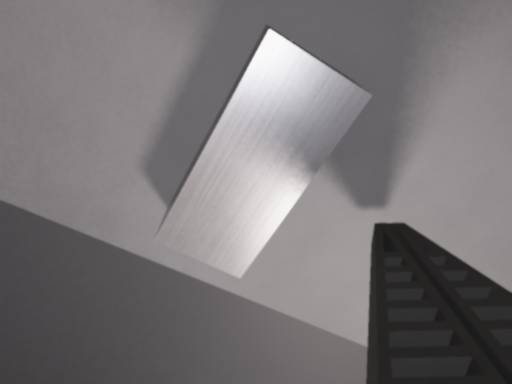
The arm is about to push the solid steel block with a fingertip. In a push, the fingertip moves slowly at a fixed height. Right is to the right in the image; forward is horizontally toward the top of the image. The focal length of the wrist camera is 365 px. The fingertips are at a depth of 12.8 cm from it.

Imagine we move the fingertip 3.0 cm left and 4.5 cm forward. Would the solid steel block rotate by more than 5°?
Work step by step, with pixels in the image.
The push goes from (387, 233) to (311, 105).
In the image, it goes mostly up.
The center of mass is at (252, 161).
The push's line passes right of the center of mass.
Pushing up, right of the center of mass, turns it counterclockwise.
Answer: Yes

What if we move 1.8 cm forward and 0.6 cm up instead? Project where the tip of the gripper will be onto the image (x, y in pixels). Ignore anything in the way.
(403, 197)
